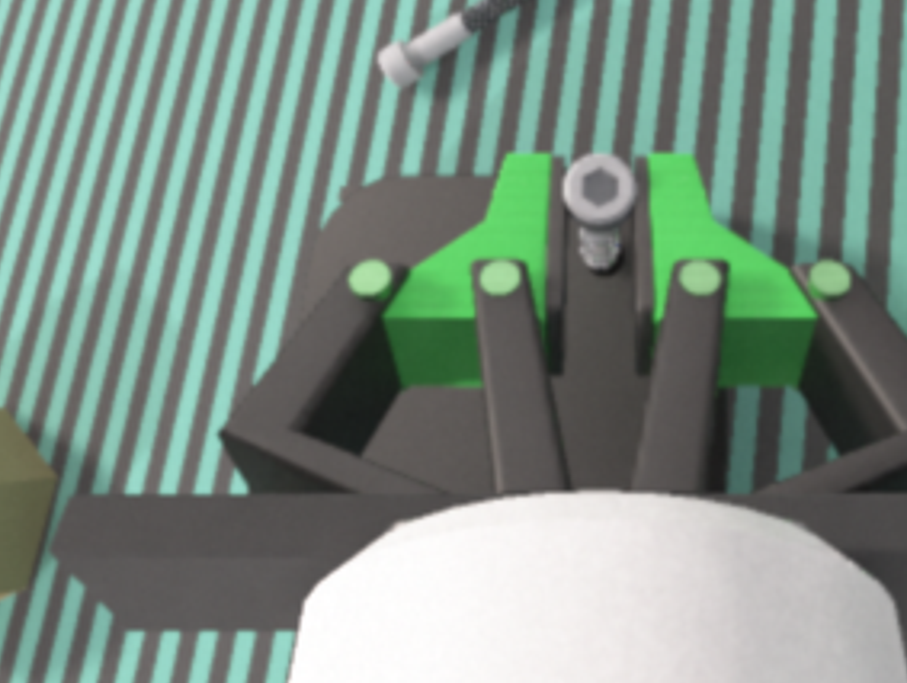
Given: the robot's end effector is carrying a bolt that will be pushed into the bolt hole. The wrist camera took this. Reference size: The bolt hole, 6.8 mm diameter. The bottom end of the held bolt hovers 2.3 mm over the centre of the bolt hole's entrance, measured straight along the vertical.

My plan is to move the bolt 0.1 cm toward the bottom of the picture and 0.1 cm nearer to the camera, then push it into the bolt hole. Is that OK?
Not yet. Tilt the bolt's tail end 11 deg toward the bottom of the picture and 13 deg further from the camera, pivoting on its tip. Then make that move, and guide it straight in.
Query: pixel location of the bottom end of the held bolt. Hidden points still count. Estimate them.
(599, 251)
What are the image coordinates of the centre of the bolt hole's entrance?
(605, 257)
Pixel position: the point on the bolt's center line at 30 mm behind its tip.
(599, 205)
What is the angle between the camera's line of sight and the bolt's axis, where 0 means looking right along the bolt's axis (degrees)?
12 deg
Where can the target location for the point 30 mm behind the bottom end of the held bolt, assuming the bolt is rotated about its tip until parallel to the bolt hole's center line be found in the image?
(538, 223)
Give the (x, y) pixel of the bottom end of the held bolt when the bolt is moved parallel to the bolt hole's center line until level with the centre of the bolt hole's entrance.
(603, 252)
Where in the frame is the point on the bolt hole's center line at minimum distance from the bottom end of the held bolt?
(601, 255)
